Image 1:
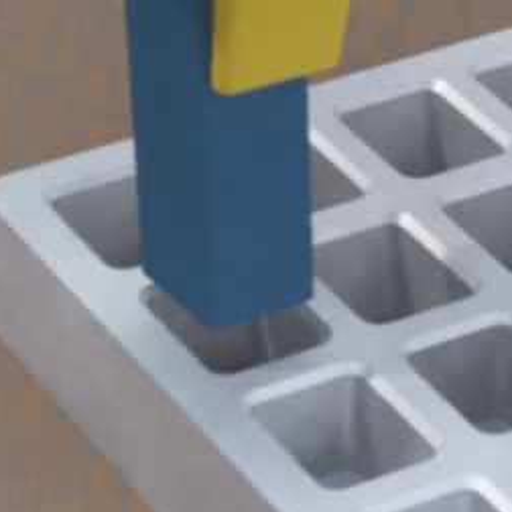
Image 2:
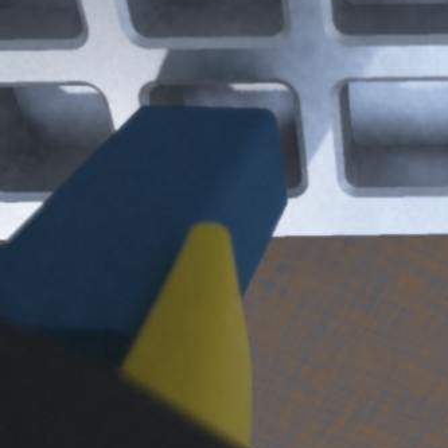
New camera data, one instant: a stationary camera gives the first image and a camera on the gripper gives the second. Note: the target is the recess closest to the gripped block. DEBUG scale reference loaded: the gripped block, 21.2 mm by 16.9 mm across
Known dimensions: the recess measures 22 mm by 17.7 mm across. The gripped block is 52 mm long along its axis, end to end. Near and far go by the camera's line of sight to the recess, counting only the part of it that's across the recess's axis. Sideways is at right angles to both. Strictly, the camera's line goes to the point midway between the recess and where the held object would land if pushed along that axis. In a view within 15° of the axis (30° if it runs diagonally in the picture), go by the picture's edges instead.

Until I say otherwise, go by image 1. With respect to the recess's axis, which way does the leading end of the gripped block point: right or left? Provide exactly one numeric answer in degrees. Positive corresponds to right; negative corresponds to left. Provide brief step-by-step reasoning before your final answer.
Leading end at [227, 283]
30 mm back along its center line: [217, 85]
If it were straight, that would be at [230, 94]
The difference has a component of 12.6 px left
At about 7.57 px/mm, that's 12.6 / 7.57 = 1.7 mm
Its tail end leans asin(1.7 / 30) = 3° that way, so its leading end points right
Answer: 3
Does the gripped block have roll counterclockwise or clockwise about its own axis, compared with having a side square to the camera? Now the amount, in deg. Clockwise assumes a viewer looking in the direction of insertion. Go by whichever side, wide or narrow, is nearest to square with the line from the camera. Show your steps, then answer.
Across its leading end, its midline runs from [173, 300] to [280, 266]
Square to the camera, that would run from [166, 286] to [288, 280]
So it's rolled about 28° counterclockwise
Answer: counterclockwise, 28 degrees
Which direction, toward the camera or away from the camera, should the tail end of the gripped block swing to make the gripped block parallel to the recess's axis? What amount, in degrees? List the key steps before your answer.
If it were straight, the gripped block would be seen about 56° from end-on
It's seen about 61° from end-on
Its tail end leans 61 - 56 = 5° away from the camera, so its leading end points toward the camera
Answer: toward, 5 degrees
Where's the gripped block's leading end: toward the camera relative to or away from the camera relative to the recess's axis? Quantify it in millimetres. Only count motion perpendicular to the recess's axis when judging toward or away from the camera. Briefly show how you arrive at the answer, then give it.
Image 1: leading end at [227, 283], recess at [234, 314]
Image 2: leading end at [214, 159], recess at [226, 142]
Let g be the gap along the axis, d the offset away from image 1's camera, and s the offset to the right in image 1
s ≈ -1.1 mm
In image 1 it looks 4.2 mm out along the axis: 0.82 g + 0.57 d = 4.2
In image 2 it looks -0.5 mm across the axis (right is positive): -1.0 d - 0.02 s = -0.5
Solving: g = 4.8 mm, d = 0.5 mm
Answer: away, 0.5 mm
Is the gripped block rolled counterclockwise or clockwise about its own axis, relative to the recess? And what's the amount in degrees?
0 degrees
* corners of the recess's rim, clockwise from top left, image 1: [140, 292], [249, 258], [330, 336], [218, 373]
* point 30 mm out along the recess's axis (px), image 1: [237, 128]
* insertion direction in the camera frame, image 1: [-0.02, 0.76, 0.65]
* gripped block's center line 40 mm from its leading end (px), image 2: [102, 318]
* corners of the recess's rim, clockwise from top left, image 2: [143, 88], [290, 86], [302, 192], [167, 194]
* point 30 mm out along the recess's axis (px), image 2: [178, 242]
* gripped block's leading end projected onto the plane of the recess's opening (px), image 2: [220, 146]
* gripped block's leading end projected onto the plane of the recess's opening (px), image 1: [226, 312]
